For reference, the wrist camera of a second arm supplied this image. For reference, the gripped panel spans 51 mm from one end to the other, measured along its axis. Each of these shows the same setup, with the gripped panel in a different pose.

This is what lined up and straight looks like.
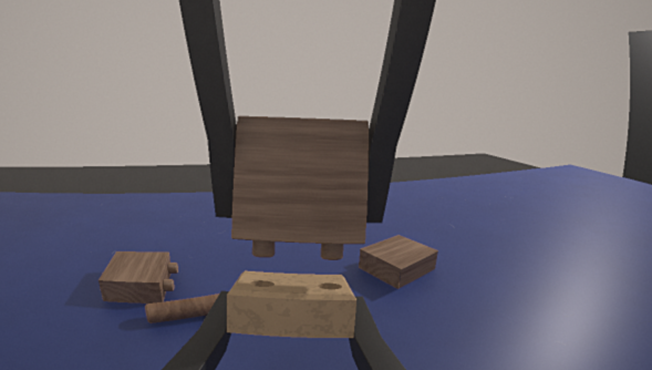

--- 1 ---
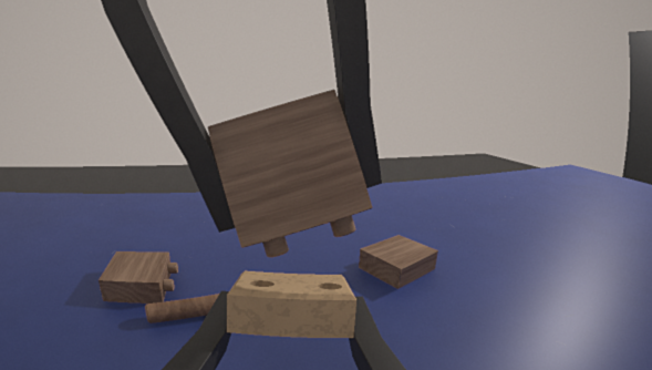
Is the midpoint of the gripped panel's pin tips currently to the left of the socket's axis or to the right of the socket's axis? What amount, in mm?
right, 5 mm

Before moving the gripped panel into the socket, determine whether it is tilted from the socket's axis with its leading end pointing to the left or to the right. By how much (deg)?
right, 19°

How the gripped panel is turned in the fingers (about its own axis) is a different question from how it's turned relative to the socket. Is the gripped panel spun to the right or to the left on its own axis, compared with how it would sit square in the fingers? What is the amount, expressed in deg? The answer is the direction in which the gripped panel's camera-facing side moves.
0°

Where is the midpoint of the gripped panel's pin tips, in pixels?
[311, 244]

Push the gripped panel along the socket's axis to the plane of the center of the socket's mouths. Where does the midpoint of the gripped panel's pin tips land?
[309, 287]

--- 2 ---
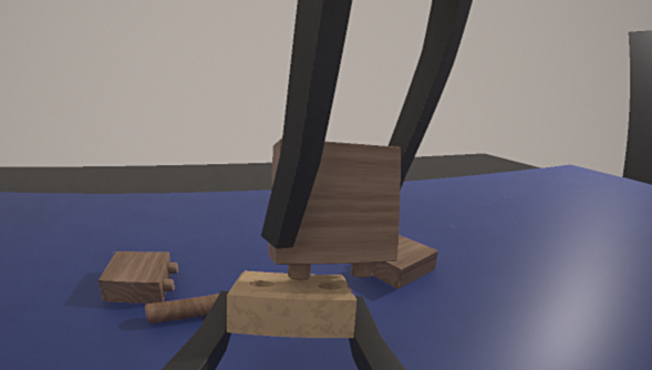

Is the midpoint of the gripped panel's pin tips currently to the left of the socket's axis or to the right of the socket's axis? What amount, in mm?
right, 13 mm

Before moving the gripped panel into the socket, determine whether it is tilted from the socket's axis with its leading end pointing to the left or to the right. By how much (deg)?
0°

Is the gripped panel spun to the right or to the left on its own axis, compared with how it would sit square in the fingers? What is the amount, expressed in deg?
left, 31°

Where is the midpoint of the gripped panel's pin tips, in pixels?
[331, 277]

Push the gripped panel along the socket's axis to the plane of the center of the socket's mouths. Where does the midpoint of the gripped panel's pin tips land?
[330, 284]

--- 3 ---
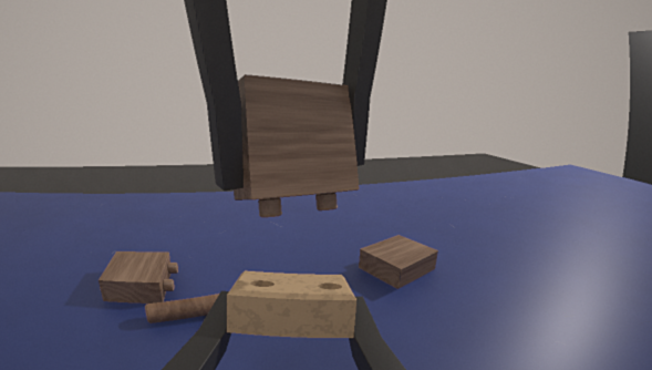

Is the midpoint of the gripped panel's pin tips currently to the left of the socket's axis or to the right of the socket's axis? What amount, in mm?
0 mm

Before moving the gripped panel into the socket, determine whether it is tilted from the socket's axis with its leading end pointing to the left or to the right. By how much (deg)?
right, 7°

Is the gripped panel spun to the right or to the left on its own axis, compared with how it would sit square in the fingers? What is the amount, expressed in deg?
0°

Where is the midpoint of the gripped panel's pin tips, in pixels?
[300, 213]

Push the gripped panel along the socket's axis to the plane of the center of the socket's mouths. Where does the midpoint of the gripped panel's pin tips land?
[297, 281]

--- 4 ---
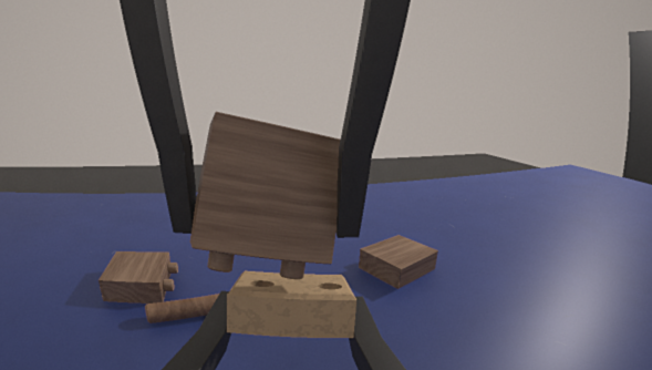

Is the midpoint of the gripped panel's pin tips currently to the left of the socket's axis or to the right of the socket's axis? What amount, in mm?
left, 15 mm

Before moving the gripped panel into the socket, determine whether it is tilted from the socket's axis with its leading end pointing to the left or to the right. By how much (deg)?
left, 6°

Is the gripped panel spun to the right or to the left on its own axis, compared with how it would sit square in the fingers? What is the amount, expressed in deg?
right, 20°

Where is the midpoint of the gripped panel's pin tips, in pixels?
[256, 274]

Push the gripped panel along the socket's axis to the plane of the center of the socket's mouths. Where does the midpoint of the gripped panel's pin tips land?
[255, 292]

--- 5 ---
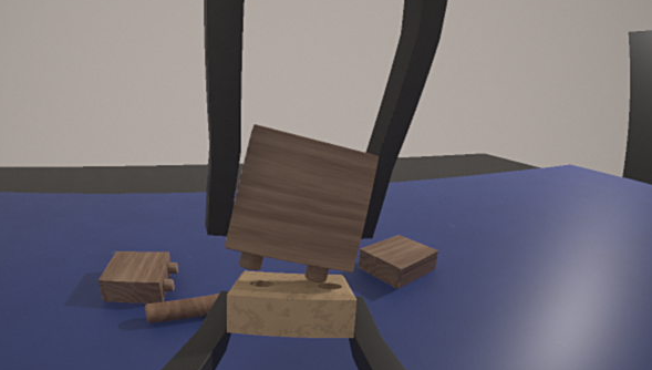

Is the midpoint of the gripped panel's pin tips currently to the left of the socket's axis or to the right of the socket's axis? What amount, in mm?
left, 5 mm

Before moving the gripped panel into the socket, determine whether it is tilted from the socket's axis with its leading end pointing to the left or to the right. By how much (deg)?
left, 11°

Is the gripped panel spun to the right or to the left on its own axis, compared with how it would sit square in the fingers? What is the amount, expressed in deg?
left, 12°

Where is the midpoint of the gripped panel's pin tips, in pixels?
[282, 273]

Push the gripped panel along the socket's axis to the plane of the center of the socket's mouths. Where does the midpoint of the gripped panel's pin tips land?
[282, 284]

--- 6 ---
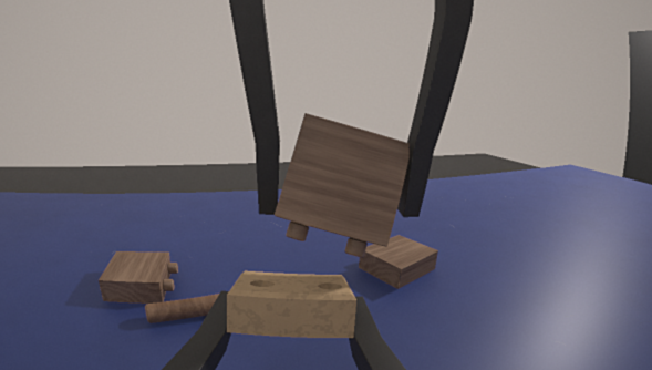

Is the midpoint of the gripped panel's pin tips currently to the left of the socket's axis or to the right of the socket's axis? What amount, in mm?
right, 11 mm

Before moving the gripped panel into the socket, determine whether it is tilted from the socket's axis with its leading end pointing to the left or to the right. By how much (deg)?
left, 14°

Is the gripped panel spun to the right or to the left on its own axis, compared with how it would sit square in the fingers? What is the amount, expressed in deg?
left, 2°

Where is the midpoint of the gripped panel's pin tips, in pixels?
[324, 247]

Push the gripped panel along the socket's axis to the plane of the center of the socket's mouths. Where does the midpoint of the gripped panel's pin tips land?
[323, 276]

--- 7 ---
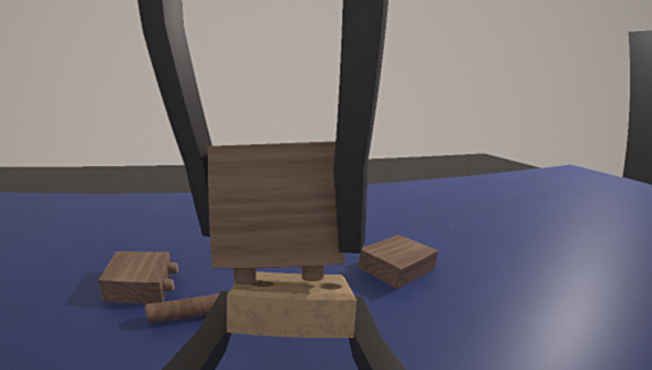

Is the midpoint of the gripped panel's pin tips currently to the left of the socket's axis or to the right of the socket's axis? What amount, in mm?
left, 7 mm

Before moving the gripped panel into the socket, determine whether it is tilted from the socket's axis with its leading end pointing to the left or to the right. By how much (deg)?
right, 5°

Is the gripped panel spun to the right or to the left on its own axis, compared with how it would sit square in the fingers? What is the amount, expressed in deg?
right, 25°

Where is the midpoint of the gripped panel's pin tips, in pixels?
[279, 280]

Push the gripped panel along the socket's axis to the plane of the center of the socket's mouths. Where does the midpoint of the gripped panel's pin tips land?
[279, 284]
